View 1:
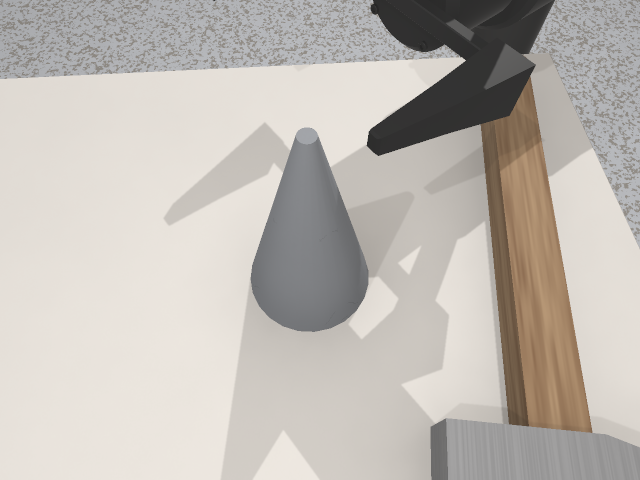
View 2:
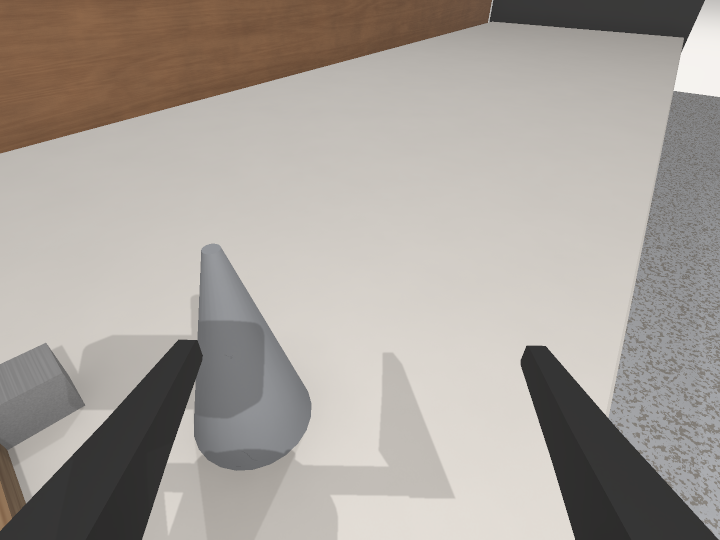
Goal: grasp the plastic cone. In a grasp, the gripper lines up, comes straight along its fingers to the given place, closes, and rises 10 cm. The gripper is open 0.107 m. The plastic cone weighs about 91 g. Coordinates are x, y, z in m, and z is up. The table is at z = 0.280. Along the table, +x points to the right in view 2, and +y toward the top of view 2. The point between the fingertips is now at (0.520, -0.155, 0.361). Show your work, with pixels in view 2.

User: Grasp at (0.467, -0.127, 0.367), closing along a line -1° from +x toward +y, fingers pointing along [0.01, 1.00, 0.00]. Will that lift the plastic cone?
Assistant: Open fingertips: (79, 278) and (363, 283)
Their height above the table: 0.087 m
Way in: clear.
The fingers overlap it by 0.009 m from their tips.
Width at the pads: 0.016 m
Once gripped, the pads press on it about 15° from head-on.
Weight: about 91 g
Center of mass: (244, 377)
The pads can hold that.
Answer: Yes.
